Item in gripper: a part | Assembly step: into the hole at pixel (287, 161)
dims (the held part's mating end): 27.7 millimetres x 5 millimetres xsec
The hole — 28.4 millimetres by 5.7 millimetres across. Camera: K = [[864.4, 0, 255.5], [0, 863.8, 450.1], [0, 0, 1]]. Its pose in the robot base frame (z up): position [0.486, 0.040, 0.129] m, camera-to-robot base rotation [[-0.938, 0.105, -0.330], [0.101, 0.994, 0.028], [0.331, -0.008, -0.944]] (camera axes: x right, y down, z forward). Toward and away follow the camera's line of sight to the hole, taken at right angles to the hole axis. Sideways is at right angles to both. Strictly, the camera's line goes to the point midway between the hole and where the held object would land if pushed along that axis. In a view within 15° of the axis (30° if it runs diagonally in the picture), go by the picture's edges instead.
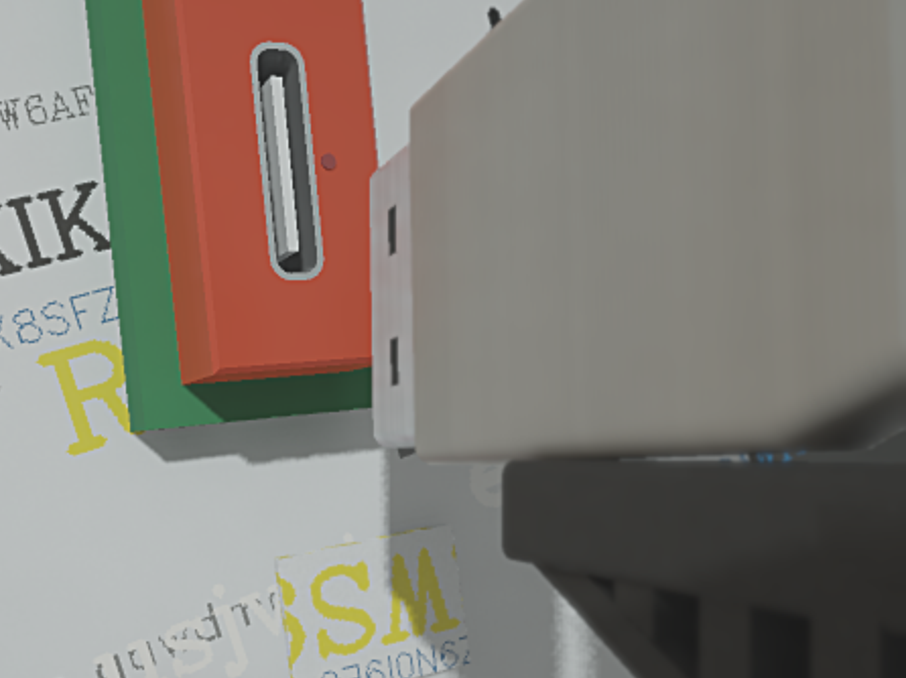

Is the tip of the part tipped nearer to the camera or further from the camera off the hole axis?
Further
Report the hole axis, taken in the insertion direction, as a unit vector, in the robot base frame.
[0.00, 0.00, -1.00]
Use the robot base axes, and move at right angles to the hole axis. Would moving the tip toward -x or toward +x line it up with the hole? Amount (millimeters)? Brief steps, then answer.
Move toward the bottom of the picture ≈ -19.9 mm, along [-0.45, 0.89, 0.00]
Move further from the camera ≈ 11.3 mm, along [-0.89, -0.45, 0.00]
x: -19.9 × -0.45 + 11.3 × -0.89 = -1.1 mm
Answer: 1.1 mm -x
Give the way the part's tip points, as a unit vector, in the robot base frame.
[-0.06, 0.04, -1.00]
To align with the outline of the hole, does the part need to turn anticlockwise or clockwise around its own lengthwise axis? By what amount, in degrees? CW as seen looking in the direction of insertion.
6° anticlockwise
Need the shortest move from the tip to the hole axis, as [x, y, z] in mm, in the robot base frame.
[-1.2, -22.9, 0.0]
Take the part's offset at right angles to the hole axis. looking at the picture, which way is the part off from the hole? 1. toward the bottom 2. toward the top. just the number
1
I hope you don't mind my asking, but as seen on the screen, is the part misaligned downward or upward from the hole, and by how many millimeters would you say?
Downward, 19.9 mm
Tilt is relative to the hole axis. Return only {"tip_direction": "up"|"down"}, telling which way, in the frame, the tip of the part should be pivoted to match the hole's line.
{"tip_direction": "up"}
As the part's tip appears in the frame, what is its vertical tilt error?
Tip tilted down
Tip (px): (393, 308)
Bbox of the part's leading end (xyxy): [368, 171, 418, 447]
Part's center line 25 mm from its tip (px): (541, 240)
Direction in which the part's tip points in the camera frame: [-0.27, 0.04, 0.96]
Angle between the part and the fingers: 5°
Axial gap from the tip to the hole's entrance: 25.8 mm
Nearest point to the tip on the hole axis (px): (382, 77)
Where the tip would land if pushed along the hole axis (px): (296, 341)
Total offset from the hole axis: 22.9 mm
